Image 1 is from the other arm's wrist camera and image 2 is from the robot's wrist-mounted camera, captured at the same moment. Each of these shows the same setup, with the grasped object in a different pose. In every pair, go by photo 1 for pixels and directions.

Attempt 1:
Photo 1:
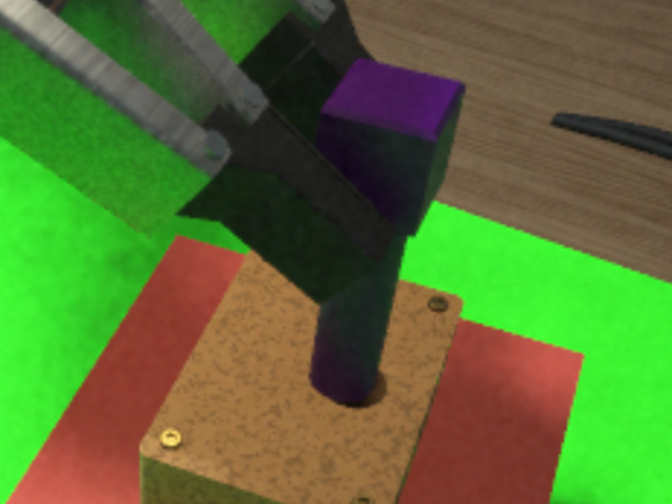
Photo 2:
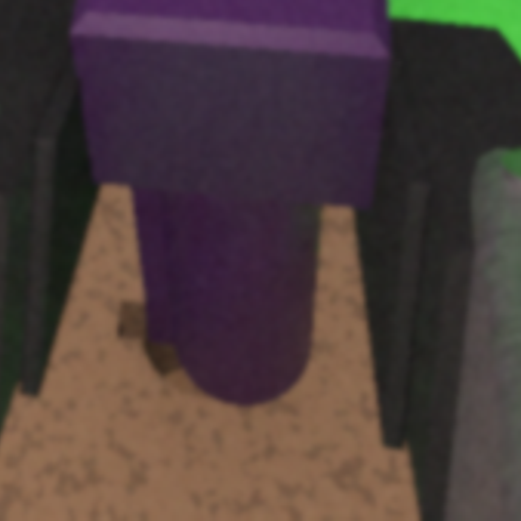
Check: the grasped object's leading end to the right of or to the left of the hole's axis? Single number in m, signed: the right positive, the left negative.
-0.0026
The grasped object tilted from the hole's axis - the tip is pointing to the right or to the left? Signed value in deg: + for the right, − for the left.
1
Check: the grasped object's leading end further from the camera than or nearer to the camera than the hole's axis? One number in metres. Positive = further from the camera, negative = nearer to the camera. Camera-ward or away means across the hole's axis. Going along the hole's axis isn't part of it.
-0.0031

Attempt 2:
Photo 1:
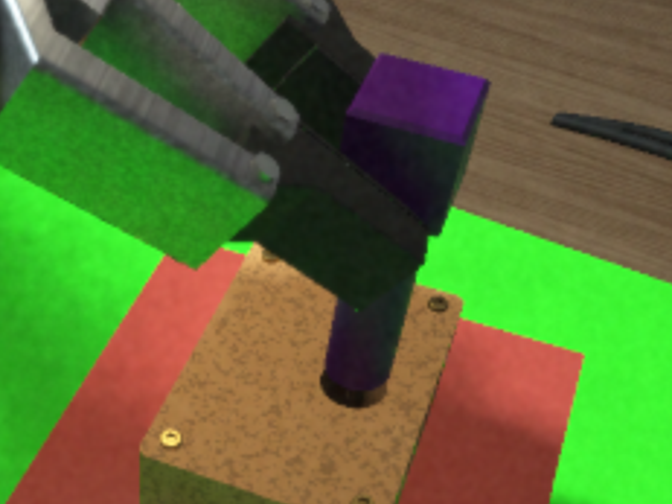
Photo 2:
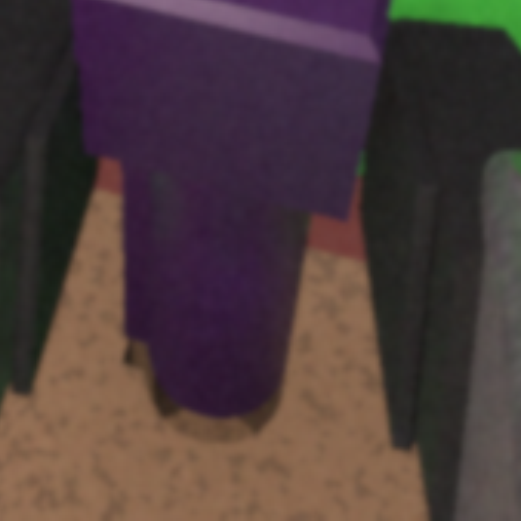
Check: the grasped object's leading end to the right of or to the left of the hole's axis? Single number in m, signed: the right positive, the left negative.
0.0000
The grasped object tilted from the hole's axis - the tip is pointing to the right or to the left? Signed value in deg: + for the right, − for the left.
0
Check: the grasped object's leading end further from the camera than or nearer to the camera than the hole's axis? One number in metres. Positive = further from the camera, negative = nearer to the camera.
-0.0001

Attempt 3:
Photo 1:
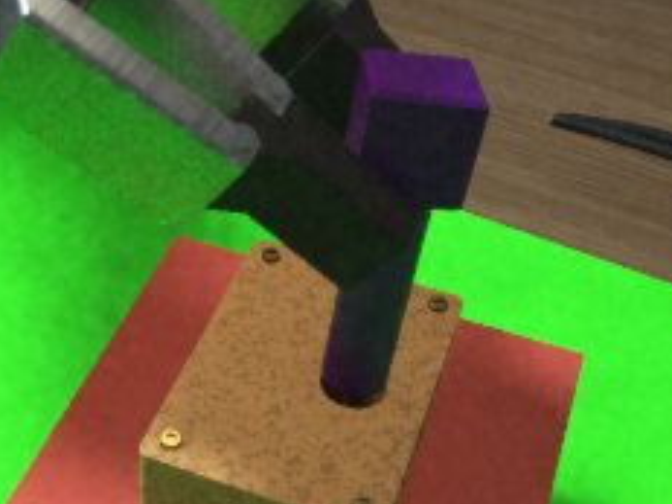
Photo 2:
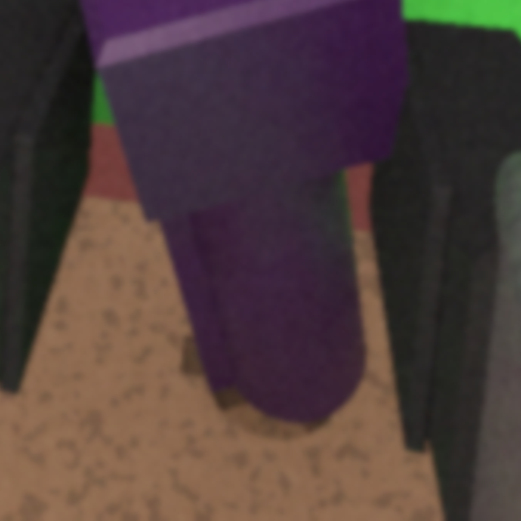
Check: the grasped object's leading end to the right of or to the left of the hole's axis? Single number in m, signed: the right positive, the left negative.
-0.0003
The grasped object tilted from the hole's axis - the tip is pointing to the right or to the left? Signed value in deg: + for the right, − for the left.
-1
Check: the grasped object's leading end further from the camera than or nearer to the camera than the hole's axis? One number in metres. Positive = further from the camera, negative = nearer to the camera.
-0.0019

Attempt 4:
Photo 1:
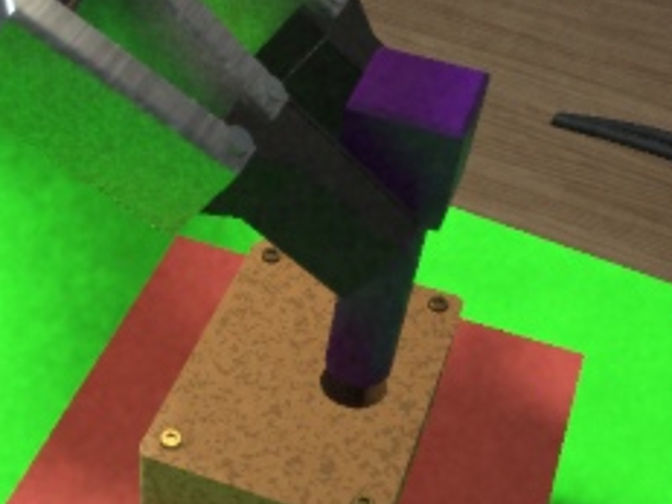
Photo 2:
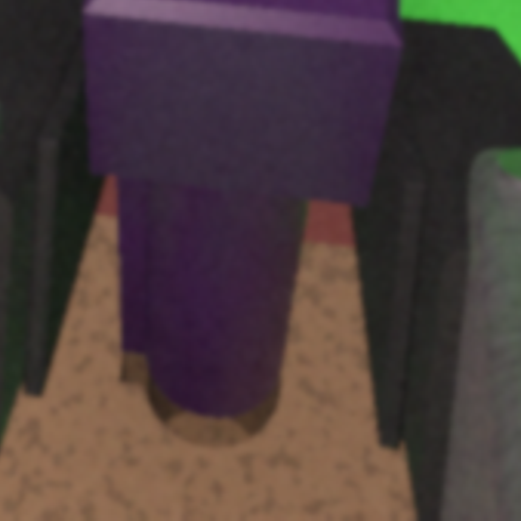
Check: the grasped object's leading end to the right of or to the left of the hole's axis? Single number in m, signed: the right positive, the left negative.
0.0000
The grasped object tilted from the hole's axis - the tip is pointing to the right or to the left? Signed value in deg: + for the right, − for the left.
0
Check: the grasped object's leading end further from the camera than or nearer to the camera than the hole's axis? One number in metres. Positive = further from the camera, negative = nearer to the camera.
0.0000
